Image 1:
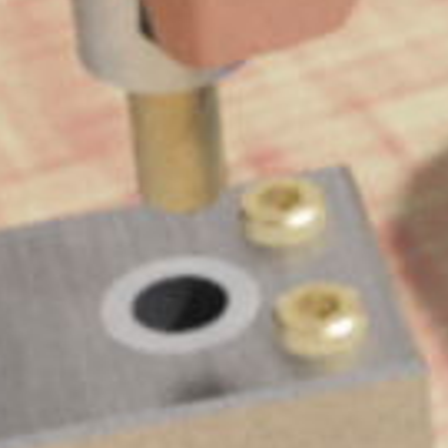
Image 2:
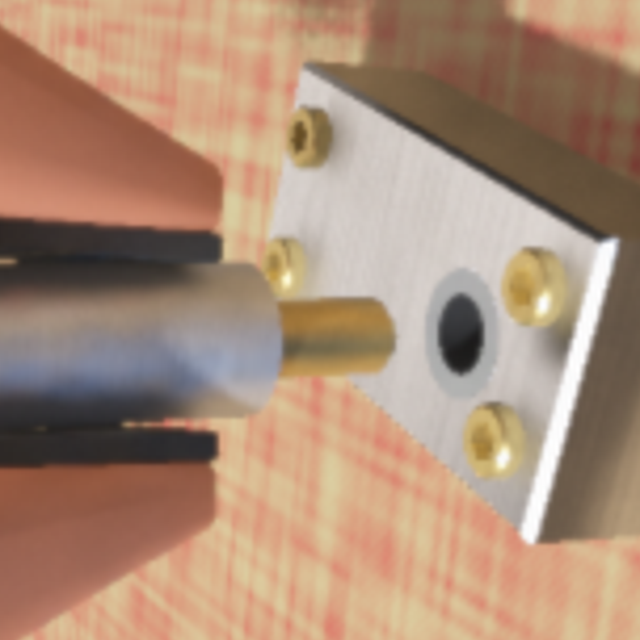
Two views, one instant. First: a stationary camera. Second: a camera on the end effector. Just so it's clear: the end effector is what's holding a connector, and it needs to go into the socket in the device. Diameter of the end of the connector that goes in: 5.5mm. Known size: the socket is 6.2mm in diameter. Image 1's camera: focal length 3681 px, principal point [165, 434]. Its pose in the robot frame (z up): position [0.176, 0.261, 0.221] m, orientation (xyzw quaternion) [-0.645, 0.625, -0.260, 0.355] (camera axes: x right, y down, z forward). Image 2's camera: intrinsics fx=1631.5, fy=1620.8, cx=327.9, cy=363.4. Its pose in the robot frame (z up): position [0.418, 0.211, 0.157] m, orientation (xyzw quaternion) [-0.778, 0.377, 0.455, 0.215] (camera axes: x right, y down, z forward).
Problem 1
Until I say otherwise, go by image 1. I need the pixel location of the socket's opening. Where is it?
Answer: [180, 304]

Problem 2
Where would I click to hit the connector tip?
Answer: [183, 196]

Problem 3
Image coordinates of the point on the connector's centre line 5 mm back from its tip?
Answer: [176, 127]

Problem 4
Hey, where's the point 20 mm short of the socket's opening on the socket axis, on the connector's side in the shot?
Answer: [144, 25]

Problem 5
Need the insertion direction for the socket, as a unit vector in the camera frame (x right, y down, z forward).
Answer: [0.11, 0.78, 0.61]

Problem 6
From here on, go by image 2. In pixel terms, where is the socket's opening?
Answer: [461, 334]

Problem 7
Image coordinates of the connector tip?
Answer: [382, 335]

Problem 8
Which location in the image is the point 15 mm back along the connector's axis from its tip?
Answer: [191, 340]

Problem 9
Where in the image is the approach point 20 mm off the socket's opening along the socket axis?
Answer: [217, 334]

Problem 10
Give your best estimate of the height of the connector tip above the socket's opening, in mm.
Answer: 7.5

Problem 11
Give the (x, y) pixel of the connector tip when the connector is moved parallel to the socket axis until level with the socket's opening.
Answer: [469, 335]

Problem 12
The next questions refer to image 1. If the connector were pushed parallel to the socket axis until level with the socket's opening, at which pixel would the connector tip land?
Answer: [196, 297]

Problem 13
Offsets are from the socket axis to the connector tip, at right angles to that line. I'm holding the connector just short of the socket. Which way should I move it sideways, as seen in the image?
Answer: Left.

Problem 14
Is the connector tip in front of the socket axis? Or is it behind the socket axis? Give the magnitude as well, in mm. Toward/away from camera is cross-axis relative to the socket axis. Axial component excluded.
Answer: 0.5 mm behind

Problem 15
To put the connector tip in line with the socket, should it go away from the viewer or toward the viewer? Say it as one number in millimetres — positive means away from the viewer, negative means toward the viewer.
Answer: -0.5
